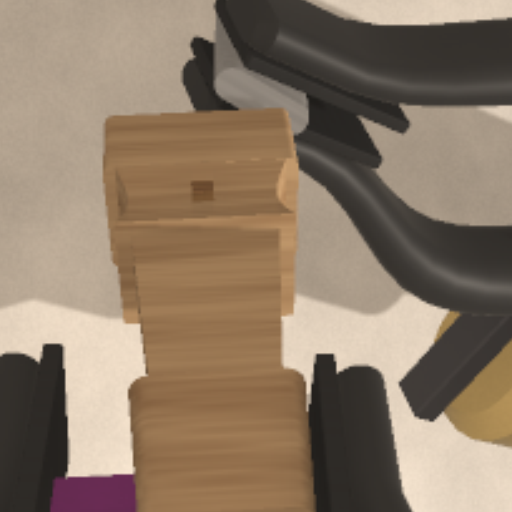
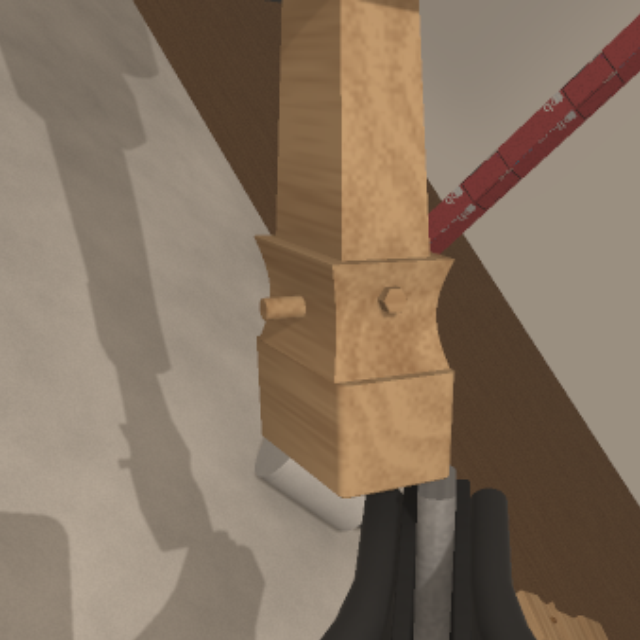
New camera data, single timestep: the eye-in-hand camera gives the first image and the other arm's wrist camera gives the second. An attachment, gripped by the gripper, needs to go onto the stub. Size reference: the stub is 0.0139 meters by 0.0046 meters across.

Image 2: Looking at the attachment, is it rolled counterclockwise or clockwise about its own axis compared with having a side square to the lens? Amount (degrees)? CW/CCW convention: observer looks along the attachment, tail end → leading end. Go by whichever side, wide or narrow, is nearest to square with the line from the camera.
Counterclockwise, 27.0°

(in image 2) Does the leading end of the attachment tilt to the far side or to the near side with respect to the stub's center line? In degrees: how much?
Far side, 3.5°

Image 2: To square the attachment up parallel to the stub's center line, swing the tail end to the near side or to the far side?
Far side

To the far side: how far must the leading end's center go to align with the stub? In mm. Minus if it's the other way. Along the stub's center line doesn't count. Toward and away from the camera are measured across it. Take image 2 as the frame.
-4

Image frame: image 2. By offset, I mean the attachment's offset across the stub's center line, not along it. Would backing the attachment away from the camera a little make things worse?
Yes

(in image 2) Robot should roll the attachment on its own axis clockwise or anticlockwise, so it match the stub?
clockwise

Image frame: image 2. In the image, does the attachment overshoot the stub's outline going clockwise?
No.
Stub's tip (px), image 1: x=262, y=102
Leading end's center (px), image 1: x=198, y=161
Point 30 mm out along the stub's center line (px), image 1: x=269, y=221
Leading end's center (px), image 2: x=351, y=455
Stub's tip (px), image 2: x=437, y=480
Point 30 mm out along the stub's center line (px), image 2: x=446, y=226
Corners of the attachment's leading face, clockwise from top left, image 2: x=259, y=435, x=359, y=419, x=452, y=478, x=341, y=501
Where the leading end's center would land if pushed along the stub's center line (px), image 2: x=351, y=468
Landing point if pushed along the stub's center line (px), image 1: x=198, y=154
